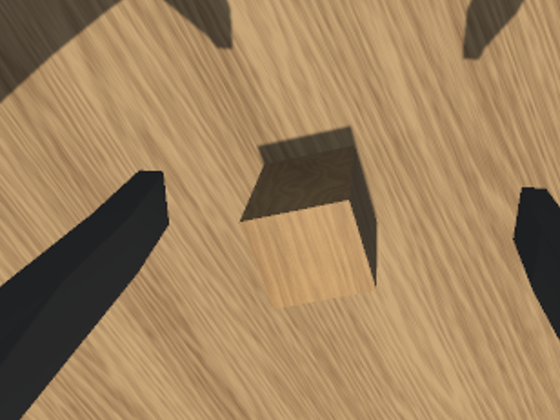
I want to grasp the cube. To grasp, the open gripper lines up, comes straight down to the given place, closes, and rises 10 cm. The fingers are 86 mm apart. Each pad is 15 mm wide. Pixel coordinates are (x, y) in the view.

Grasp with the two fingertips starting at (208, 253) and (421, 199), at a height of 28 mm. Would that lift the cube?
Yes
